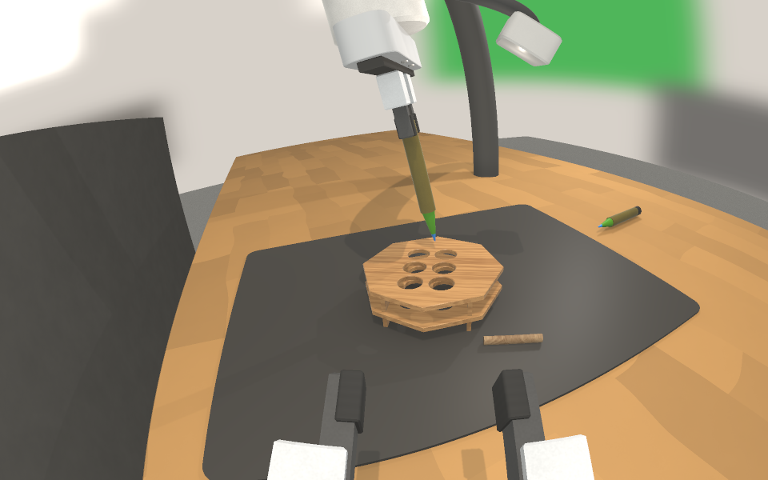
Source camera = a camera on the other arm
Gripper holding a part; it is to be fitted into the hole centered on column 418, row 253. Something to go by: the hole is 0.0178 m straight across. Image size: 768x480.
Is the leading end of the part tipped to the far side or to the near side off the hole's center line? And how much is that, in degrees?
near side, 1.1 degrees
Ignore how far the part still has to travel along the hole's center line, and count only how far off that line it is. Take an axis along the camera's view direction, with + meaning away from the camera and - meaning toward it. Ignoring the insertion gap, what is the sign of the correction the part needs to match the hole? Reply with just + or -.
-
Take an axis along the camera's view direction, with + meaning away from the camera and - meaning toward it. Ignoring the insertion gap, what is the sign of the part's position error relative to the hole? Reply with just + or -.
+
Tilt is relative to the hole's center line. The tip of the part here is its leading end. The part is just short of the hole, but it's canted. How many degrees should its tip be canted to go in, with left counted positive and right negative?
+9.9°
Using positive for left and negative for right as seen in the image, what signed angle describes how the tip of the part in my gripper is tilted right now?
-9.9°
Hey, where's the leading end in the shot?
(435, 240)
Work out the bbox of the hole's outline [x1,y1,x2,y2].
[407, 248, 429, 258]
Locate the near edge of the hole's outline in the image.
(418, 258)
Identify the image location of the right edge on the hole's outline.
(429, 253)
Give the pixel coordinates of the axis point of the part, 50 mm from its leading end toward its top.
(421, 182)
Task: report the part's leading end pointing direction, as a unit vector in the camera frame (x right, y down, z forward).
[0.25, 0.90, 0.36]
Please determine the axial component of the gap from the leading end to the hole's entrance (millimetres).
8 mm
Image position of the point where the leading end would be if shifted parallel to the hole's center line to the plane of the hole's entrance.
(435, 249)
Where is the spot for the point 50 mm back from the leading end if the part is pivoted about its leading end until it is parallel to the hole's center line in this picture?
(432, 181)
